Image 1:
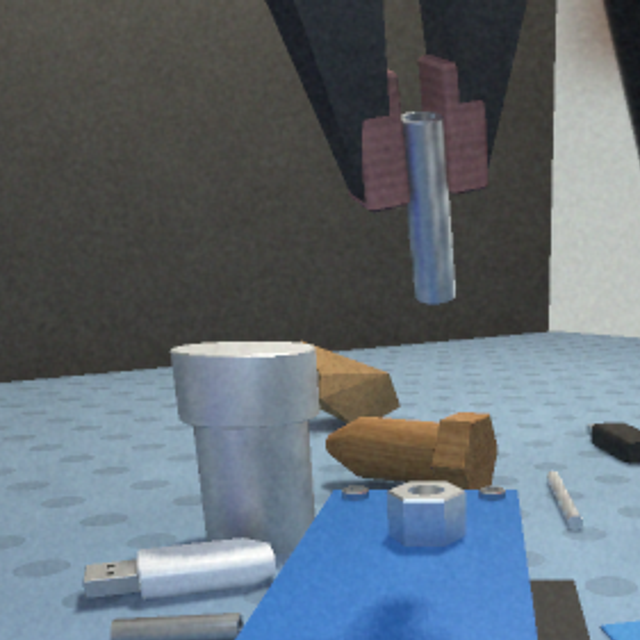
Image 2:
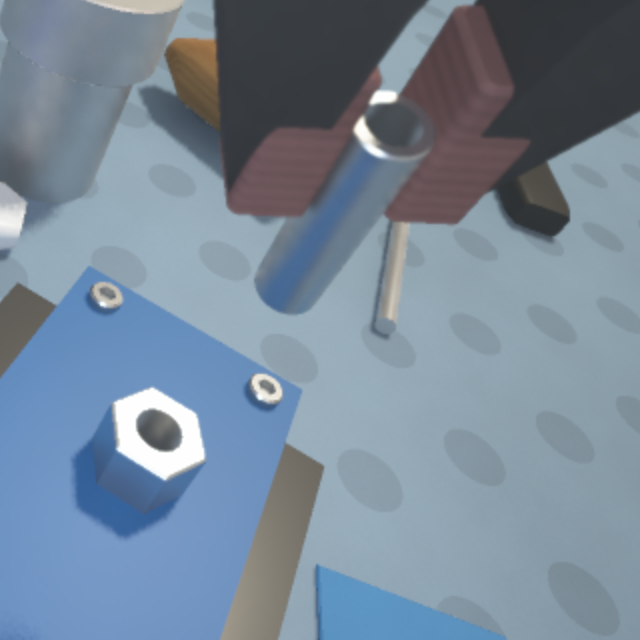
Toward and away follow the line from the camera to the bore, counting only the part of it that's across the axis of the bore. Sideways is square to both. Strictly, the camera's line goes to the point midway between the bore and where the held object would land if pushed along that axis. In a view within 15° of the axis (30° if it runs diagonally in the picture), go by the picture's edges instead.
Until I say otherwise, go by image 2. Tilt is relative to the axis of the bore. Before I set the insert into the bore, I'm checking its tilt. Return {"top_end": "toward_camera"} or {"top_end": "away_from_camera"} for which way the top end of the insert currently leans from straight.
{"top_end": "toward_camera"}

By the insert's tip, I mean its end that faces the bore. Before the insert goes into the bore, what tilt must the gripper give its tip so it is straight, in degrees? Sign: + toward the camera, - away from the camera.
+21°

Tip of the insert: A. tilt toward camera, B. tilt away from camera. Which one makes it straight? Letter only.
A

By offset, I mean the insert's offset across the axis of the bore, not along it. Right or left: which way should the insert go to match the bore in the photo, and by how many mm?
Left, 3.0 mm

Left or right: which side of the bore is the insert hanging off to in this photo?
right

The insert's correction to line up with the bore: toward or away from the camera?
Away
